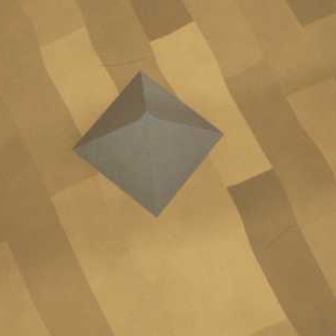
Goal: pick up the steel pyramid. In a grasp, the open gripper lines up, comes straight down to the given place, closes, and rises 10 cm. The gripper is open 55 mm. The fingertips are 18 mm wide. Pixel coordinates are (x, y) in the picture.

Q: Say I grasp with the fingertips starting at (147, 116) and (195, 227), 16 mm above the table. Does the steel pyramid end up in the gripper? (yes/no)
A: no
